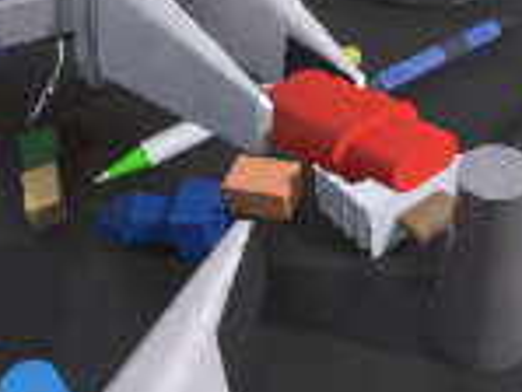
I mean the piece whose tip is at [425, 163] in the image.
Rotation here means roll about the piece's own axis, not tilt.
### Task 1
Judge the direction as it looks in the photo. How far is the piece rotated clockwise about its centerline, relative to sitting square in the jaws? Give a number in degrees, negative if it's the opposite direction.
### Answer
-15

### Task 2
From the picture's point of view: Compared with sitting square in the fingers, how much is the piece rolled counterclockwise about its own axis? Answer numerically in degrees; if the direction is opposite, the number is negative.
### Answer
15

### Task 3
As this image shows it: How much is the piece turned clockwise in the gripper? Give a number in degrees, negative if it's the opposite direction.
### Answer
-15

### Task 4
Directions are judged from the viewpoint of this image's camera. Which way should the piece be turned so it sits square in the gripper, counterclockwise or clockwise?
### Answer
clockwise
